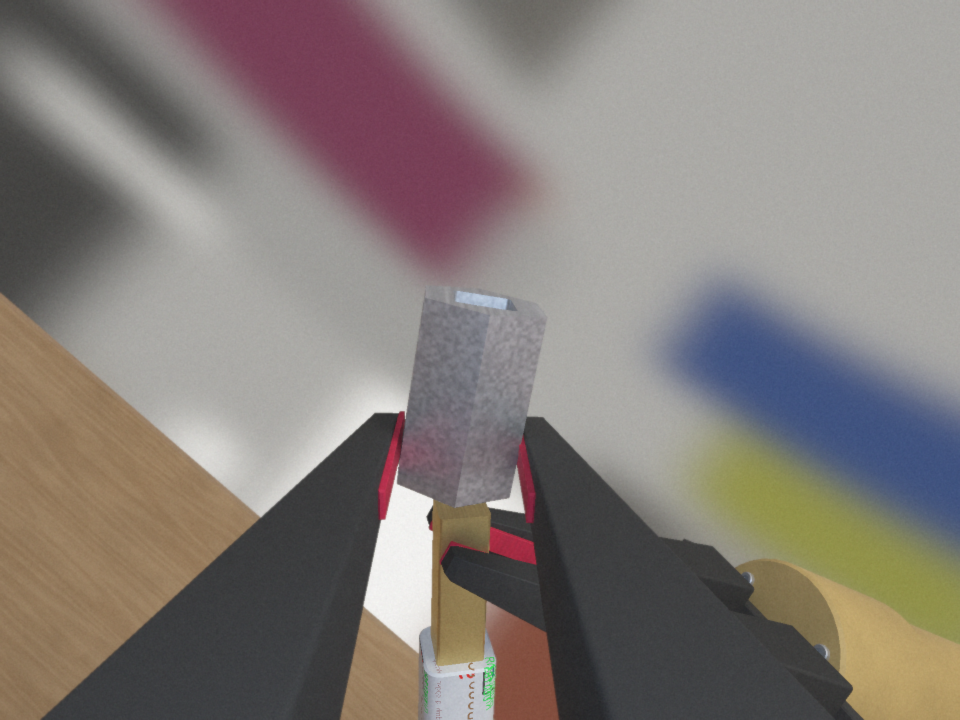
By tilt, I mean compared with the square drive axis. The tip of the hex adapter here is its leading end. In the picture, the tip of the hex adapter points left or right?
left

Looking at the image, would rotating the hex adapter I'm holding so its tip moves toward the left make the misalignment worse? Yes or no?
Yes

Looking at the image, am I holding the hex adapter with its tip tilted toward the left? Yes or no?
Yes

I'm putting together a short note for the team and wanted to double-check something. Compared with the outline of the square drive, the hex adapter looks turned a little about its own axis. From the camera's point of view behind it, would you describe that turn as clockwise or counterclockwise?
Clockwise

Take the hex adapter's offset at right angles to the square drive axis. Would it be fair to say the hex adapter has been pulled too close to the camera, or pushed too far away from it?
pulled

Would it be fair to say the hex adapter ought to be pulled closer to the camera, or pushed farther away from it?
pushed

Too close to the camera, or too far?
Too close.

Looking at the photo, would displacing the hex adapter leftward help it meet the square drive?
No

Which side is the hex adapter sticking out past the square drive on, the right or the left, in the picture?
left
